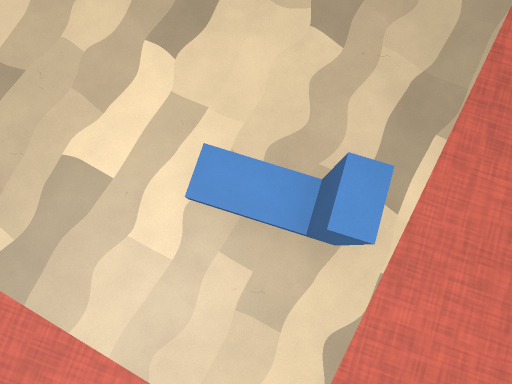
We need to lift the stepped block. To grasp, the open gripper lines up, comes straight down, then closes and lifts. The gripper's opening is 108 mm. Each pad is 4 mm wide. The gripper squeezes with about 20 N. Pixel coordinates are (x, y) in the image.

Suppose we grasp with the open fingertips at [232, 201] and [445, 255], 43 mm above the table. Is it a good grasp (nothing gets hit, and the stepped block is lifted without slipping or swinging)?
Yes.
